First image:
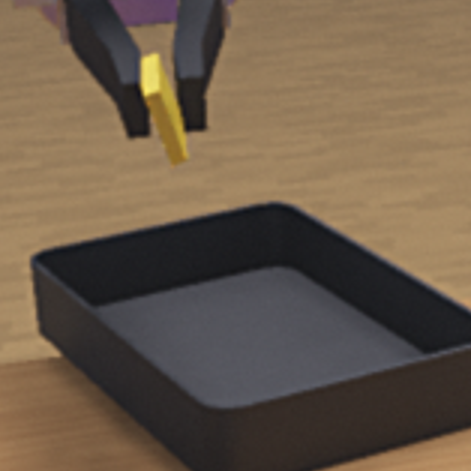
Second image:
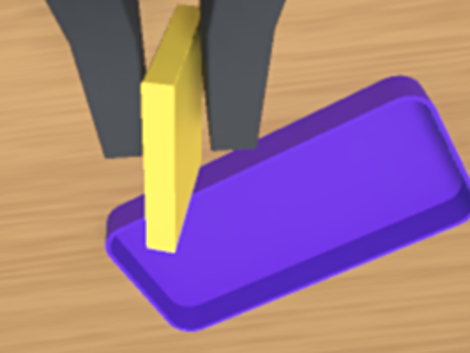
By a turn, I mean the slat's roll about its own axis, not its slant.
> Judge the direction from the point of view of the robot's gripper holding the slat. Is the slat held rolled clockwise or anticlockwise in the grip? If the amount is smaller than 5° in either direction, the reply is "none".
Clockwise
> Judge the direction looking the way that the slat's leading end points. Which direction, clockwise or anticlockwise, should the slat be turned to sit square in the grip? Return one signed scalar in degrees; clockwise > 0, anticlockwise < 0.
-15.0
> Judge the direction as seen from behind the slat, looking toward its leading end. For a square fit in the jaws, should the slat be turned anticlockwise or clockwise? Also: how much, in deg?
Anticlockwise, 15.0°
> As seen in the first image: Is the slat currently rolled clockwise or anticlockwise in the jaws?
Anticlockwise
